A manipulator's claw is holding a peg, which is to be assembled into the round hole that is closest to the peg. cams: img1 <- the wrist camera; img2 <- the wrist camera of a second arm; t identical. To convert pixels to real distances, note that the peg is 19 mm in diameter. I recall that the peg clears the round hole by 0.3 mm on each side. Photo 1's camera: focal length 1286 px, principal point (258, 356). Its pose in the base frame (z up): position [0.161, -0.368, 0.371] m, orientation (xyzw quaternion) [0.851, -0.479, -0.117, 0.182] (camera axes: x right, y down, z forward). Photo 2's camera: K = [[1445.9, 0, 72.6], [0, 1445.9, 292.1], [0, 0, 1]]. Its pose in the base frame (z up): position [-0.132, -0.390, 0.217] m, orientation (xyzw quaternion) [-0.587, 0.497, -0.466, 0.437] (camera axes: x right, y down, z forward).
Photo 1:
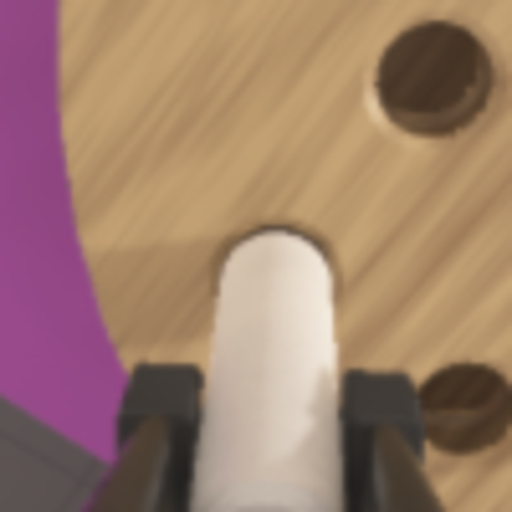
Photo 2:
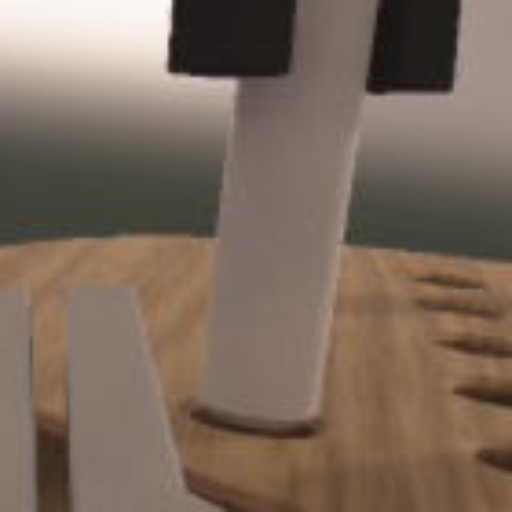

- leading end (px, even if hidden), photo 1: (275, 280)
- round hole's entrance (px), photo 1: (275, 279)
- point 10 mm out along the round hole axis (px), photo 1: (275, 301)
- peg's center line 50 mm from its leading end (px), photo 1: (271, 410)
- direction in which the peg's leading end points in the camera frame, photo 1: [0.03, -0.42, 0.91]
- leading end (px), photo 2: (254, 414)
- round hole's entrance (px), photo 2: (254, 415)
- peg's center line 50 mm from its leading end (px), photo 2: (299, 93)
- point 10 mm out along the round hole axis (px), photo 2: (262, 353)
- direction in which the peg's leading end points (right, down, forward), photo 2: [-0.11, 0.98, 0.18]
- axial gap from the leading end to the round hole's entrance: 0.02 cm
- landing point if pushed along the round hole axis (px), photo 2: (254, 415)
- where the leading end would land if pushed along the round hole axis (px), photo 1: (275, 280)
